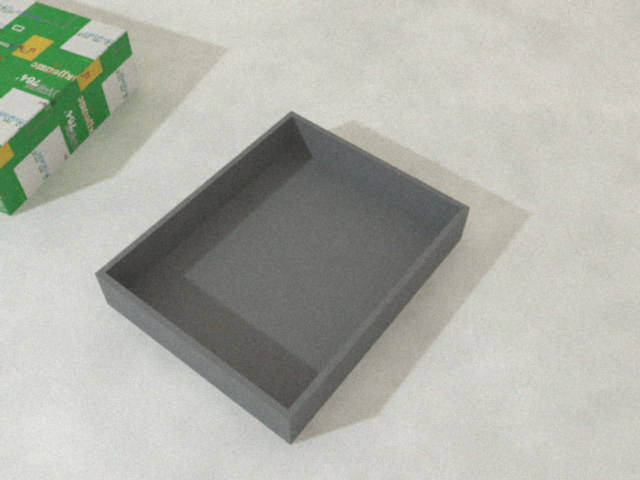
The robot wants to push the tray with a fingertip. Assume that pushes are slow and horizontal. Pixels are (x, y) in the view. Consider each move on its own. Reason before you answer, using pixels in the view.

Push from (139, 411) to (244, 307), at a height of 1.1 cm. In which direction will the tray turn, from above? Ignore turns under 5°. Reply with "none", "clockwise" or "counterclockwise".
Center of mass: (291, 261)
The line of the push goes through the center of mass.
That leaves almost no lever to turn it.
Answer: none

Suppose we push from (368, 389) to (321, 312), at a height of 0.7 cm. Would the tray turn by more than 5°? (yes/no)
Center of mass: (291, 261)
The line of the push goes through the center of mass.
That leaves almost no lever to turn it.
Answer: no
